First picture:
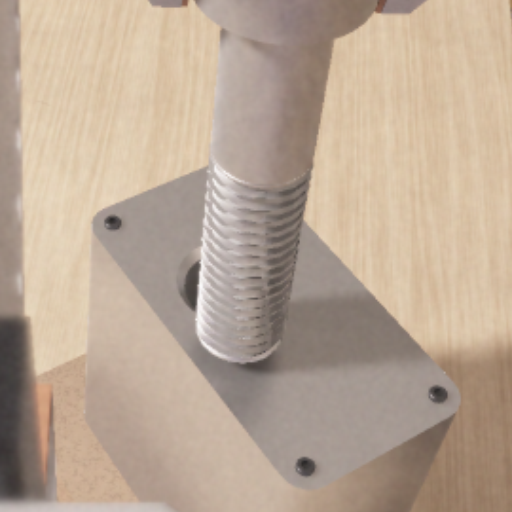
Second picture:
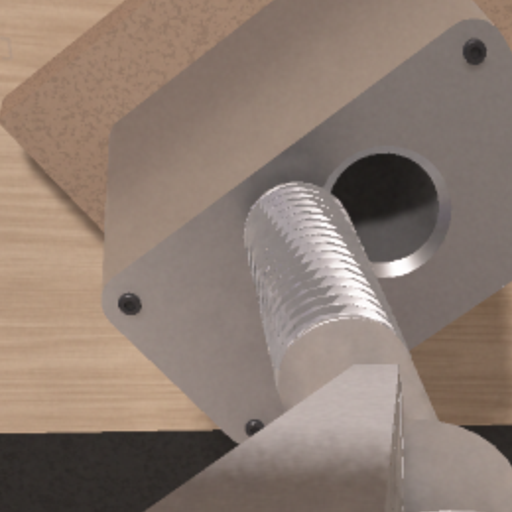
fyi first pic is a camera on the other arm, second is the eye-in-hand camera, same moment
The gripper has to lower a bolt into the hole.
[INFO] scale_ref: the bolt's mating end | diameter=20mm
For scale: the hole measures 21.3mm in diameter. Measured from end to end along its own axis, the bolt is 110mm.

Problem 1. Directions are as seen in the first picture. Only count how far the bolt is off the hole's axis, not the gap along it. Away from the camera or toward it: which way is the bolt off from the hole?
toward
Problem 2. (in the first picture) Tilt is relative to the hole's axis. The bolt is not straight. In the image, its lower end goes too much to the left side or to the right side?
right
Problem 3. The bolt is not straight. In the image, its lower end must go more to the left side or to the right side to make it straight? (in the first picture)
left
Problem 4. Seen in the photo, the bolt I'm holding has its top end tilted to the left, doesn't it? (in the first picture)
Yes
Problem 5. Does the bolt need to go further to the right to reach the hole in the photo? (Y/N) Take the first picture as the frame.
N
